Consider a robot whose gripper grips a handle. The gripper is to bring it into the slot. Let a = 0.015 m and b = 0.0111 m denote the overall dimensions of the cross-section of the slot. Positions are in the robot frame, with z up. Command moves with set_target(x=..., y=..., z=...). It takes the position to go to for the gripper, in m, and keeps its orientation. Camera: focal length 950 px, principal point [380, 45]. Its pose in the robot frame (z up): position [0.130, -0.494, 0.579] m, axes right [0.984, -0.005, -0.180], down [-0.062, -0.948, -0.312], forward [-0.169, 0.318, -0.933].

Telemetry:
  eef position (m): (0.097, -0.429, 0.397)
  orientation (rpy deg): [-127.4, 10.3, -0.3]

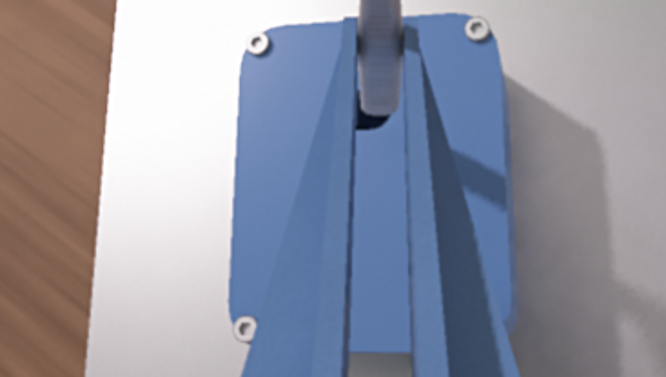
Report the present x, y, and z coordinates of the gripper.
(0.097, -0.429, 0.397)

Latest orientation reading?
[-127.4, 10.3, -0.3]

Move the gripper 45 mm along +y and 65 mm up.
set_target(x=0.097, y=-0.384, z=0.462)
